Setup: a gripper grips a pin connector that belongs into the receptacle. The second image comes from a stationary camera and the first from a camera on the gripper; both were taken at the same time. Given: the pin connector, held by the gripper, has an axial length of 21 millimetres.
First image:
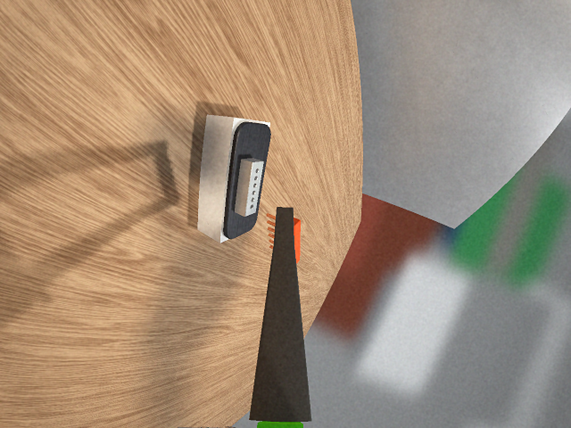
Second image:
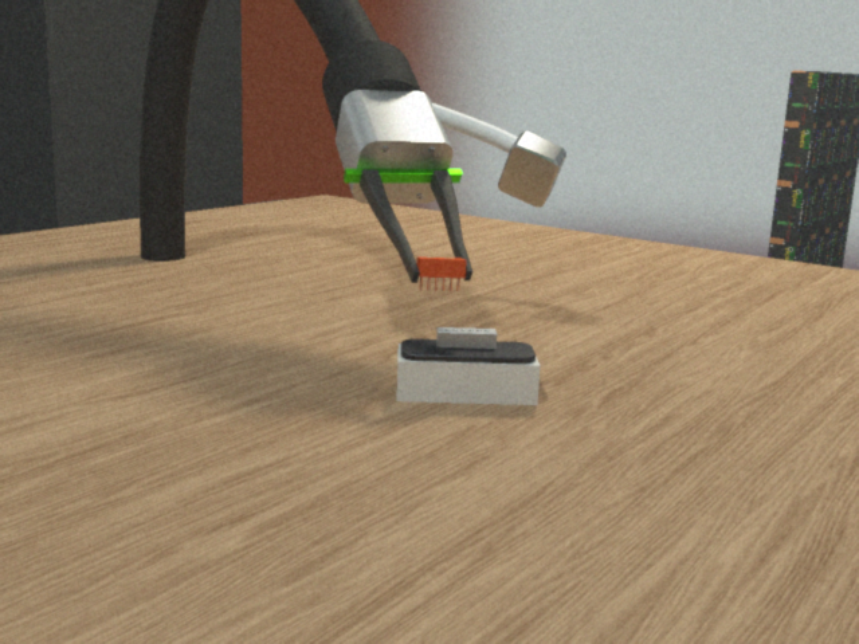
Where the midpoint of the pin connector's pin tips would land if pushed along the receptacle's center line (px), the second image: (437, 325)
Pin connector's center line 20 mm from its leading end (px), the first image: (296, 244)
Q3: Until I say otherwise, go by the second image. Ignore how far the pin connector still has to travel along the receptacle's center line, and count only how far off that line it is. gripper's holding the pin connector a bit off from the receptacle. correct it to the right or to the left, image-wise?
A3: to the right
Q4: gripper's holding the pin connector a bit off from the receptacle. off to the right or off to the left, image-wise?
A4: to the left
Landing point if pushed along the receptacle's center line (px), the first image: (240, 218)
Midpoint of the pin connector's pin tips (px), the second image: (439, 290)
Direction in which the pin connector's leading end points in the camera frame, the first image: [-0.81, -0.33, 0.48]
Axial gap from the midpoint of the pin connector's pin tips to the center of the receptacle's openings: 23 mm
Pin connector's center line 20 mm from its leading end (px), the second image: (441, 259)
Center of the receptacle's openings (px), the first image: (254, 189)
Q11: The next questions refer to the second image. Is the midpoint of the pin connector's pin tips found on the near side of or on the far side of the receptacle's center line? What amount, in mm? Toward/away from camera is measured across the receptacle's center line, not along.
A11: Far side, 10 mm
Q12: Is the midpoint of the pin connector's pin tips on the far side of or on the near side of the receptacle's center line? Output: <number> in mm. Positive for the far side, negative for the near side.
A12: 10
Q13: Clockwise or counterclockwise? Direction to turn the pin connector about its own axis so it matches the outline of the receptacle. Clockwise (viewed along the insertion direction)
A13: Clockwise
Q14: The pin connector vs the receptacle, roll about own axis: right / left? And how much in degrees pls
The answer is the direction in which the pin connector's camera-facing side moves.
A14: Right, 18.0 deg
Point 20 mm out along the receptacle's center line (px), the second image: (468, 299)
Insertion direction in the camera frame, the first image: [-0.85, -0.35, 0.40]
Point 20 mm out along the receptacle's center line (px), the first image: (279, 198)
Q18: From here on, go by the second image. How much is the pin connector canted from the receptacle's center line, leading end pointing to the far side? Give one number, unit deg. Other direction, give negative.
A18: -4.6
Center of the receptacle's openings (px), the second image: (466, 330)
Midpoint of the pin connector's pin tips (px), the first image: (268, 231)
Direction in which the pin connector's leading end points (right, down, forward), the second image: [-0.08, 0.98, 0.17]
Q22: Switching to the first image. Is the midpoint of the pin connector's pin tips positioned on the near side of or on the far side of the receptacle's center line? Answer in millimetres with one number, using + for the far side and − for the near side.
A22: -2
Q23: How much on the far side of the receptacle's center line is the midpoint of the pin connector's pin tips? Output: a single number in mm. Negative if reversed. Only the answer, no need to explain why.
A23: -2
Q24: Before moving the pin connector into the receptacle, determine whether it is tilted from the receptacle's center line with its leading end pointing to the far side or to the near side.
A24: Far side
